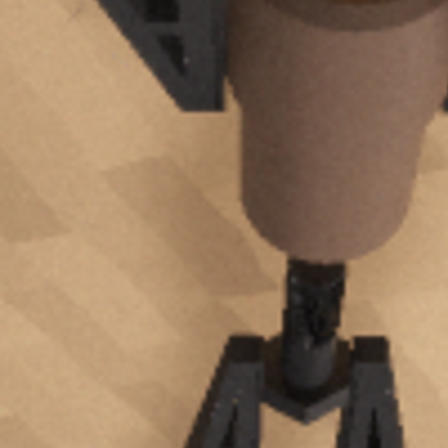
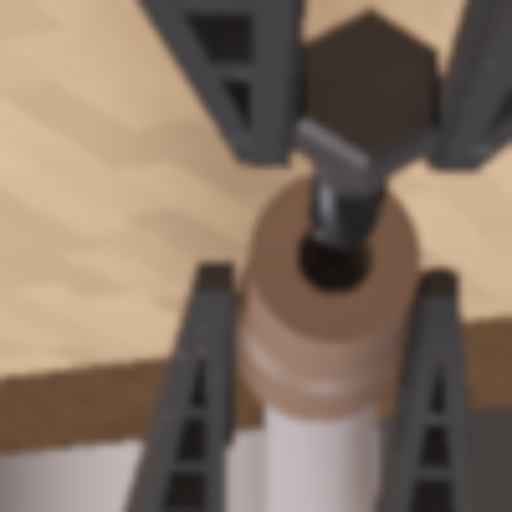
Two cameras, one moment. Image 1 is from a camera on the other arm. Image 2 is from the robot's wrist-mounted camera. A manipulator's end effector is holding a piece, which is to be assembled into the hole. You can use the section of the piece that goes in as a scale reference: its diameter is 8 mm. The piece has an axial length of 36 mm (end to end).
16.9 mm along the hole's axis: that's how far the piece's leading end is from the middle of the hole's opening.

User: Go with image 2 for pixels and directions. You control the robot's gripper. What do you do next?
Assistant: It's lined up and straight, so guide it straight in.
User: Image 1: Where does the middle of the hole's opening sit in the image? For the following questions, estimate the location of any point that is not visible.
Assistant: (325, 186)
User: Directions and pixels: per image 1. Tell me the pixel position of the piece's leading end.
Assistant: (317, 261)
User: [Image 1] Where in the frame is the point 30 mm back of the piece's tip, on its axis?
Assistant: (306, 366)
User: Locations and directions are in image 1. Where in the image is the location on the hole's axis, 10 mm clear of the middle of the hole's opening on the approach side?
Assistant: (320, 232)
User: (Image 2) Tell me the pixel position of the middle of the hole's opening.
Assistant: (335, 256)
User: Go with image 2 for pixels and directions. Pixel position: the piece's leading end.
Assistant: (343, 212)
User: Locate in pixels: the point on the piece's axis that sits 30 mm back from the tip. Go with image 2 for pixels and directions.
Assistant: (364, 109)
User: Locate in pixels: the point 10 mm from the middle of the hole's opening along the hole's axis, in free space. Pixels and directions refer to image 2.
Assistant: (340, 231)
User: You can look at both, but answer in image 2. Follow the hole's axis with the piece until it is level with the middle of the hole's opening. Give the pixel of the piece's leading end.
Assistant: (335, 256)
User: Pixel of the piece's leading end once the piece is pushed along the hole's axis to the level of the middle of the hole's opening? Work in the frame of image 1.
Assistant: (325, 186)
